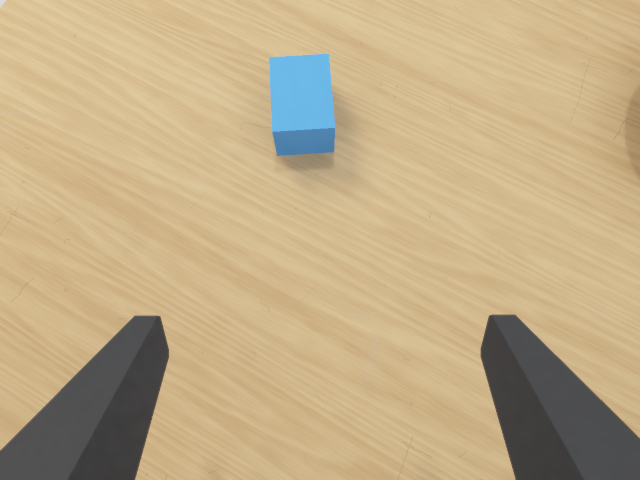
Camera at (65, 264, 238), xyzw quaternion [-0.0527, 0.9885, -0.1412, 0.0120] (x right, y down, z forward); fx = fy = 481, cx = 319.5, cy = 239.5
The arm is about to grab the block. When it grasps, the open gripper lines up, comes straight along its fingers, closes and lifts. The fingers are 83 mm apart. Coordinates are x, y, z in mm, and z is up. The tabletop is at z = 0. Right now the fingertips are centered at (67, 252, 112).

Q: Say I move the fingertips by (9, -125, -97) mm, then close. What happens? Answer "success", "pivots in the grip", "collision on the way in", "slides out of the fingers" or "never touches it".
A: success

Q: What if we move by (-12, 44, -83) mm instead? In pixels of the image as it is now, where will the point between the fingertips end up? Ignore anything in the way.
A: (343, 467)

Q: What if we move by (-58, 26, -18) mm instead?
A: (522, 456)

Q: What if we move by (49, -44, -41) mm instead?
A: (205, 210)
